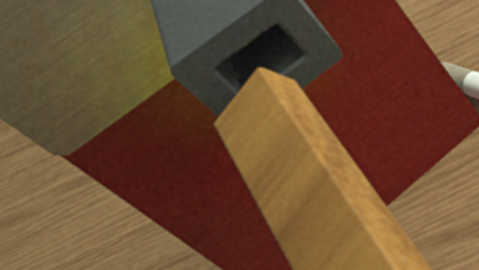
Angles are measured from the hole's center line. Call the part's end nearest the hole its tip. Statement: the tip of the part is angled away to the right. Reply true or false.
false
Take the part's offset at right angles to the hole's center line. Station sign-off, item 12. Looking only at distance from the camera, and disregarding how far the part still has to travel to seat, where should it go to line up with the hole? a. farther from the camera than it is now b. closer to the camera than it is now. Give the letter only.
b
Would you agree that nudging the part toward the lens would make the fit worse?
No
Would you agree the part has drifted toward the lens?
No
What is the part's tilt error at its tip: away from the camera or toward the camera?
The tip is off by 10° toward the camera.
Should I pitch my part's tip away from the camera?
Yes.
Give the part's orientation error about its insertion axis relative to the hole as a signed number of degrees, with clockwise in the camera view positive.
-18°
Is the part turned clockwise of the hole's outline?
No.
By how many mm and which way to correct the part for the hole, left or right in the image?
4 mm right
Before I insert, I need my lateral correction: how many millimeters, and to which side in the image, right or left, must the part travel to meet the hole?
4 mm, right
